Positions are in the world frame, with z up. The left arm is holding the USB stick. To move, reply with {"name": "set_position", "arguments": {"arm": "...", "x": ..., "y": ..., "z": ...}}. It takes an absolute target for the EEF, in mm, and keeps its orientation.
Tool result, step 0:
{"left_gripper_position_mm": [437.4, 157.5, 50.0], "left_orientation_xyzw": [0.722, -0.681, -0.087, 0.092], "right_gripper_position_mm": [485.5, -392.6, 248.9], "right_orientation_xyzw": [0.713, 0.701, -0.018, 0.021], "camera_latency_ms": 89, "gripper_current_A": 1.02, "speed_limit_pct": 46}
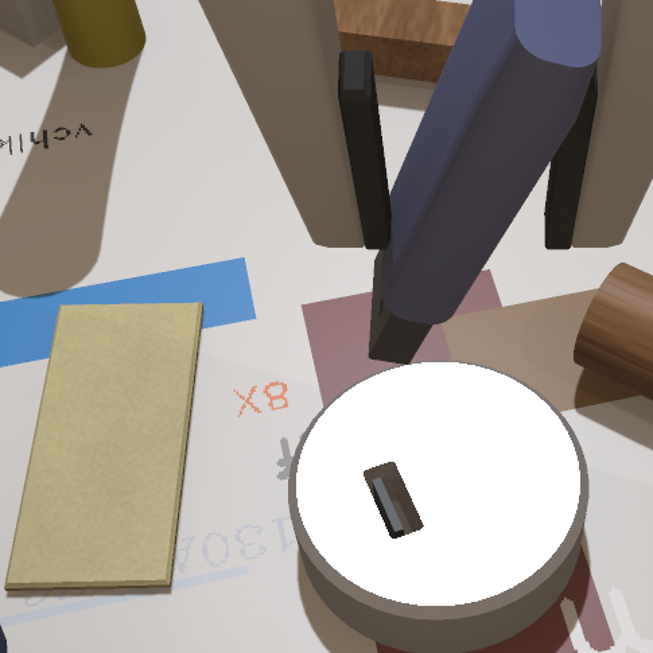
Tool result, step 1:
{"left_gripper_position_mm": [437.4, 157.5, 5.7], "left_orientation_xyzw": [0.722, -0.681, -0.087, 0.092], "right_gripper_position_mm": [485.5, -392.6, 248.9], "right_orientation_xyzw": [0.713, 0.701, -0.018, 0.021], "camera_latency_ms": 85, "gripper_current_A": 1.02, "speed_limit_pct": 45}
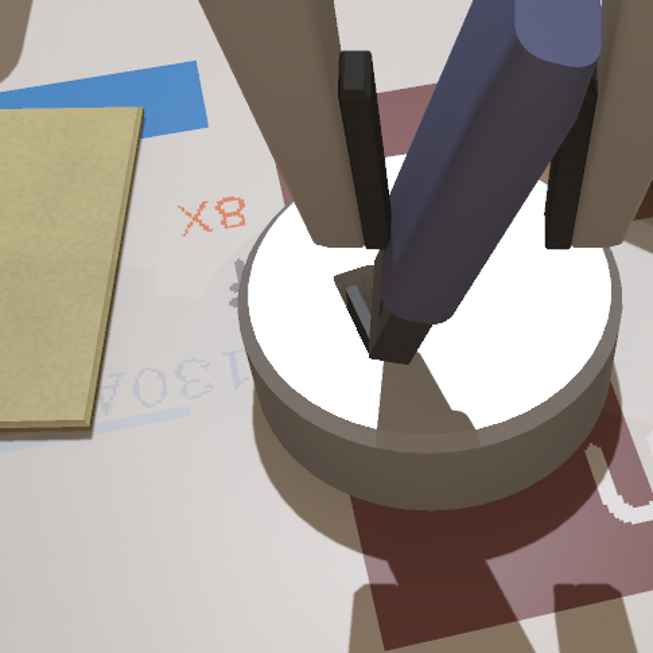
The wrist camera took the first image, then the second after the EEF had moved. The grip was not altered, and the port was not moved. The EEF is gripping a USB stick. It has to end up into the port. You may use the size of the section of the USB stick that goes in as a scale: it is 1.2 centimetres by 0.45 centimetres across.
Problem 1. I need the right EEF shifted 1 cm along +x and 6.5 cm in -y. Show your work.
Now at [485.5, -392.6, 248.9]
Move by [10.0, -65.0, 0.0]
x: 485.5 + 10.0 = 495.5
y: -392.6 - 65.0 = -457.6
z: 248.9 + 0.0 = 248.9
=> {"name": "set_position", "arguments": {"arm": "right", "x": 495.5, "y": -457.6, "z": 248.9}}

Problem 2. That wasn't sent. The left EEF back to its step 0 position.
{"name": "set_position", "arguments": {"arm": "left", "x": 437.4, "y": 157.5, "z": 50.0}}
